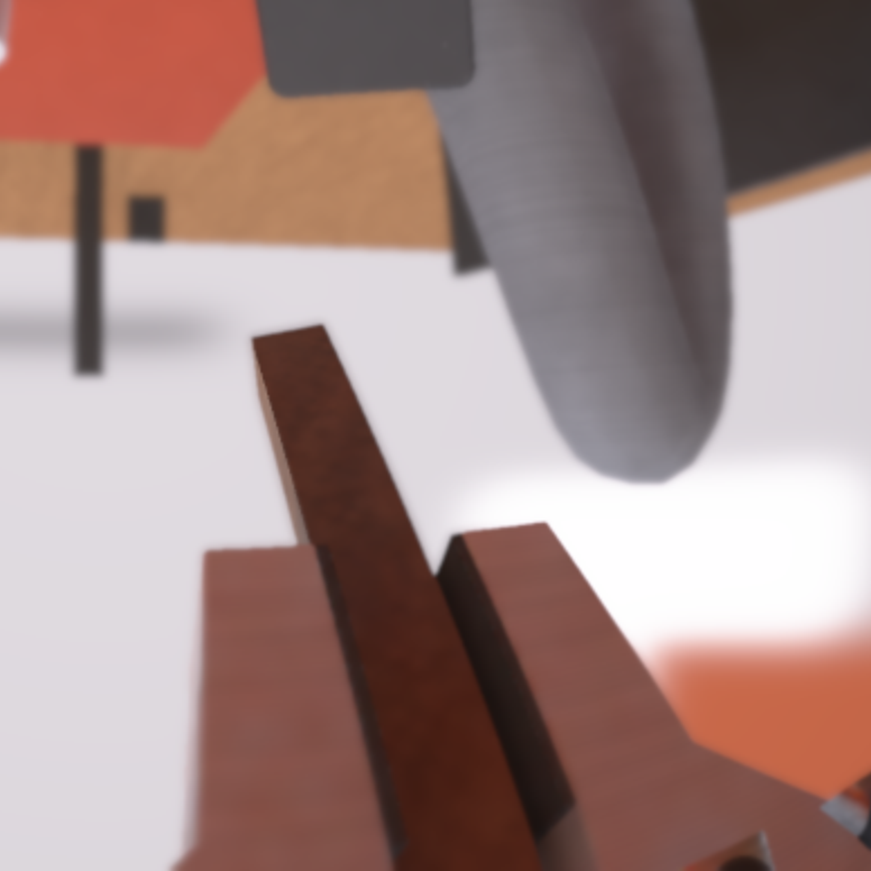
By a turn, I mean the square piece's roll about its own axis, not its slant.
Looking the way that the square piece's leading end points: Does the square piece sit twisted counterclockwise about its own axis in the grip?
Yes

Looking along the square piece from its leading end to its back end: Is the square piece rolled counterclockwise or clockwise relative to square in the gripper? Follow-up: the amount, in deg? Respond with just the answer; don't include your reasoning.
Clockwise, 11°
